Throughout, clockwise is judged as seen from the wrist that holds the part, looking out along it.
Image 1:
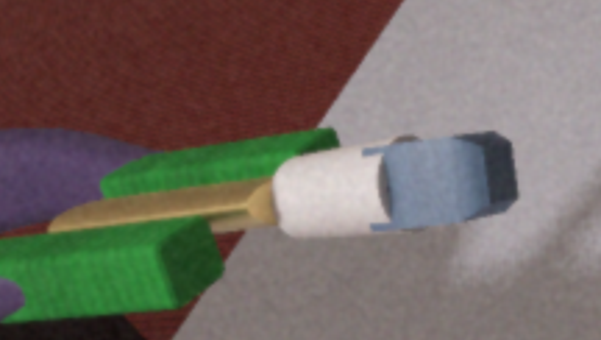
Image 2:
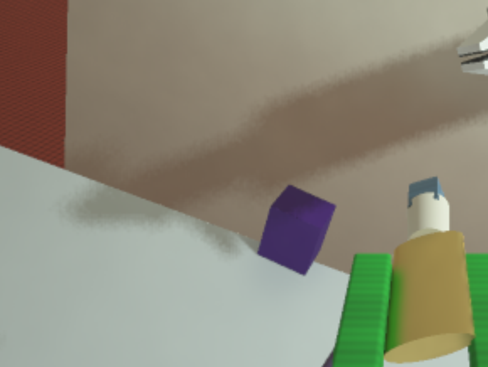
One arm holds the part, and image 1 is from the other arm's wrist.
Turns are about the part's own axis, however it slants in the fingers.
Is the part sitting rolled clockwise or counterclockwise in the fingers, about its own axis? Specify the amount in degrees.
Counterclockwise, 18 degrees
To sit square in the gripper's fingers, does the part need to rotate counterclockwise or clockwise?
Clockwise
